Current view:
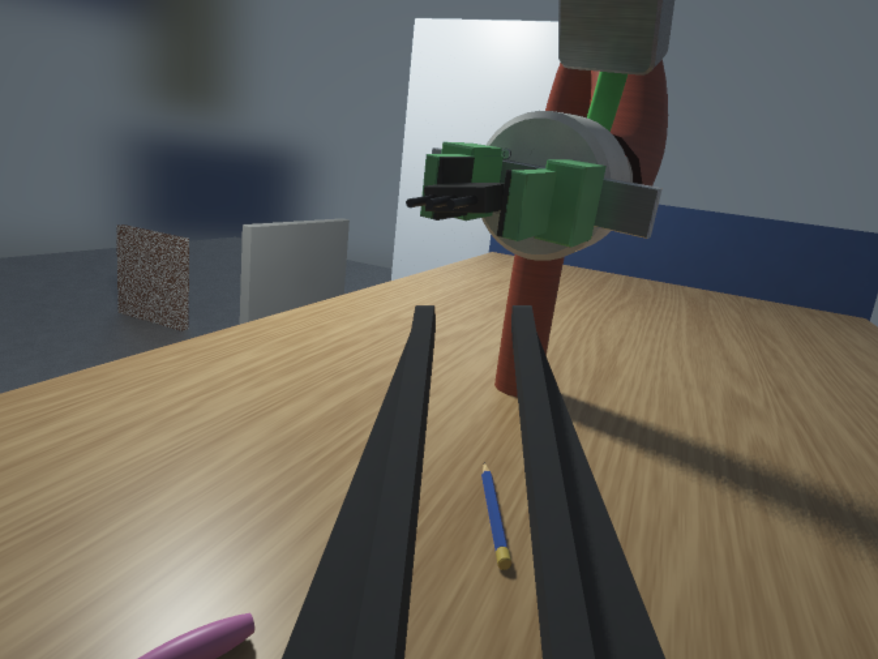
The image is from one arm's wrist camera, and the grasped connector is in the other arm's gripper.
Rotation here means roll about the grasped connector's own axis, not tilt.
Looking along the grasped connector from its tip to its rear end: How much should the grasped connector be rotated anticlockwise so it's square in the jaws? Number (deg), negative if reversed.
-10
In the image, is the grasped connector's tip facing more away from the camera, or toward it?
toward
